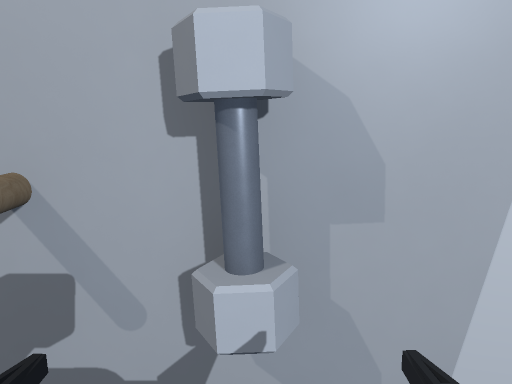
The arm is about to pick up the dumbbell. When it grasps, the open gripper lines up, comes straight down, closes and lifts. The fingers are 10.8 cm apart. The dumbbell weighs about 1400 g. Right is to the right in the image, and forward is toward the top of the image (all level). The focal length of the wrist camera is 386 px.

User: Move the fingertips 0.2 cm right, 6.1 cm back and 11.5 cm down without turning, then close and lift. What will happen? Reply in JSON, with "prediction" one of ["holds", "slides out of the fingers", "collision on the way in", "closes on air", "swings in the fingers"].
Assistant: {"prediction": "slides out of the fingers"}

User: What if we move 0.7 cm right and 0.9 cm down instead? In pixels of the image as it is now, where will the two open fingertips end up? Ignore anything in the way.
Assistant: (84, 346) and (414, 342)

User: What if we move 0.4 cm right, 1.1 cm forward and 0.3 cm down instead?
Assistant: (63, 325) and (415, 322)

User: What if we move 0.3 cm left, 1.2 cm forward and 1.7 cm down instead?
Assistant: (62, 299) and (377, 296)

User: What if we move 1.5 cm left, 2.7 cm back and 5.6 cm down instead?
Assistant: (85, 340) and (320, 337)
